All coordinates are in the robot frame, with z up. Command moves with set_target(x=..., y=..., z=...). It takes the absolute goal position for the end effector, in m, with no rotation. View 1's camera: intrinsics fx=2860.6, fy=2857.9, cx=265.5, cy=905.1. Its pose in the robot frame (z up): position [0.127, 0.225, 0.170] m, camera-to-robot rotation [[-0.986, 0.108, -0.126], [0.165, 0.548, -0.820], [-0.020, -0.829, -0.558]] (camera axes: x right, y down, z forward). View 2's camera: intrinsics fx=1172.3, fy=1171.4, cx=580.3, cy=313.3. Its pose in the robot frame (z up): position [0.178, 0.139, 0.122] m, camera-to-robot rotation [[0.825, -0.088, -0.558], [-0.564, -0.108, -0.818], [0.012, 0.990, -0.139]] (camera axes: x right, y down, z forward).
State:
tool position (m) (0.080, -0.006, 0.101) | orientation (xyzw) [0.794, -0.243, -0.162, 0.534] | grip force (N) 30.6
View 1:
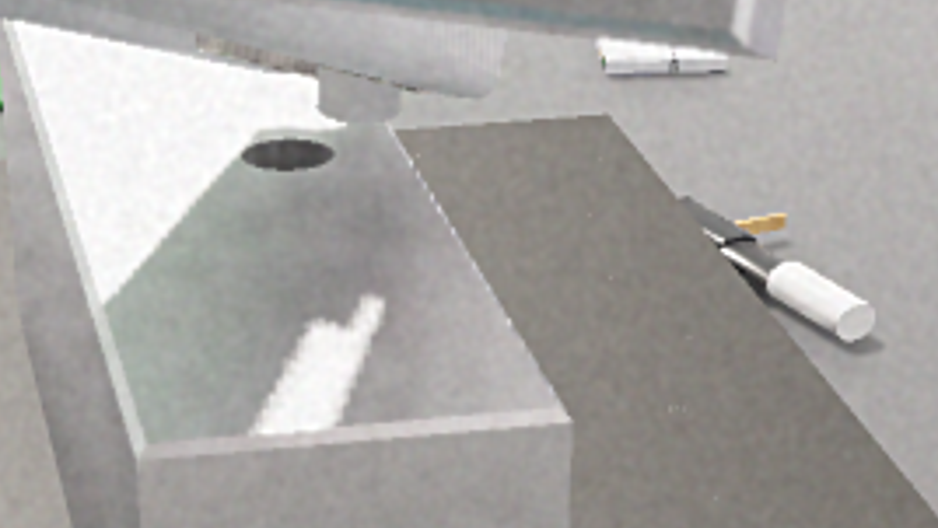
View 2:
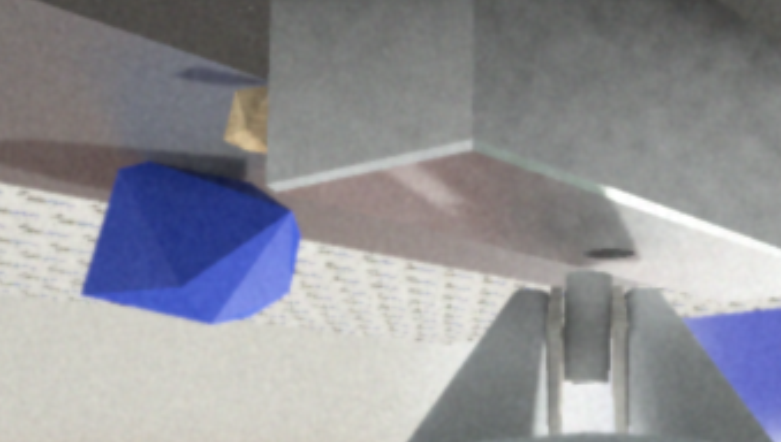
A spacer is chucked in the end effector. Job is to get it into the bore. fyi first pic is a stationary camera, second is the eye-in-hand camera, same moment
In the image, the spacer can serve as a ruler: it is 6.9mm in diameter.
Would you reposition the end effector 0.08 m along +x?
set_target(x=0.160, y=-0.006, z=0.101)
